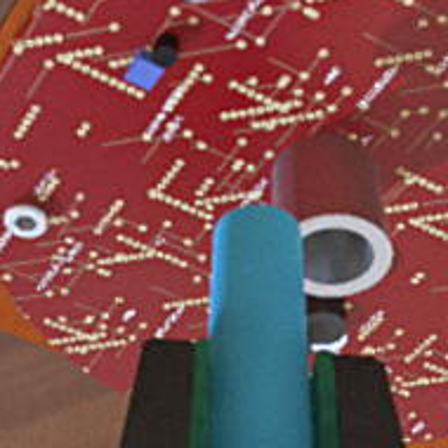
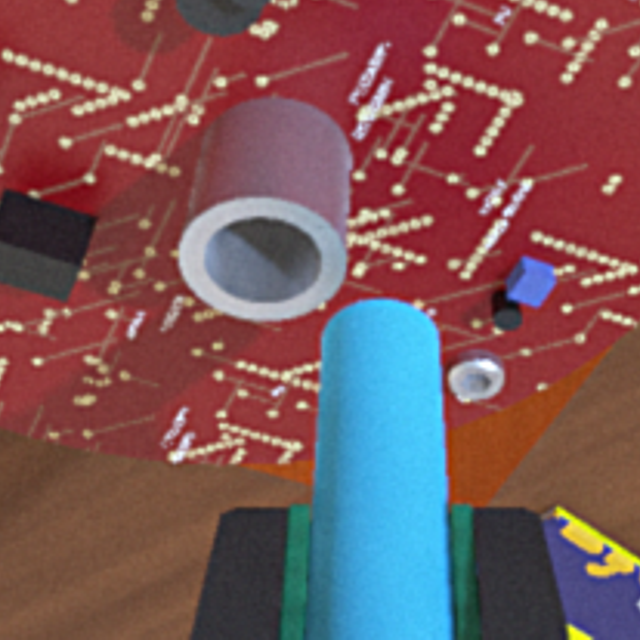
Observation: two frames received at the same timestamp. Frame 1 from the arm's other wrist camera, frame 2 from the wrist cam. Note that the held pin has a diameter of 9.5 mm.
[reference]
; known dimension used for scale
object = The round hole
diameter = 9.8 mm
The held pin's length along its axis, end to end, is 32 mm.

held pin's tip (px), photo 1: (257,227)
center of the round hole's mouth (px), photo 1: (332,257)
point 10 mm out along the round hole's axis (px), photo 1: (340,338)
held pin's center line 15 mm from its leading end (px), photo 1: (257,359)
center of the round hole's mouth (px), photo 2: (262,261)
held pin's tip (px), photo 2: (380,331)
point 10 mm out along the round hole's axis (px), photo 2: (250,364)
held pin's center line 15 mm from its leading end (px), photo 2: (380,504)
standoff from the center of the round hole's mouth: 2.0 mm
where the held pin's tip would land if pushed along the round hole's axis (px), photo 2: (380,312)
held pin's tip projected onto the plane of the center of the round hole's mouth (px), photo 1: (257,213)

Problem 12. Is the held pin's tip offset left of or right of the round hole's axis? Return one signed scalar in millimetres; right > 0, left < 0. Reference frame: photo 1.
-8.3

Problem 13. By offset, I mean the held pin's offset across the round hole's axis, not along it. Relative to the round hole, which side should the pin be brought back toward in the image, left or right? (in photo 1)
Right

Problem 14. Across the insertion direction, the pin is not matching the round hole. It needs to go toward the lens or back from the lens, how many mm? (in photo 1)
Back from the lens, 7.6 mm.

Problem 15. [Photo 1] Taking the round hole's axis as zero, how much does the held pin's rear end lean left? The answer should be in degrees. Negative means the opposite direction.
0

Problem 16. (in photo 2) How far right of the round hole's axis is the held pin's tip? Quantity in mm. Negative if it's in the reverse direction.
10.0

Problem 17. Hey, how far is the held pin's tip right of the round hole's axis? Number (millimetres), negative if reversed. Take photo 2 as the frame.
10.0
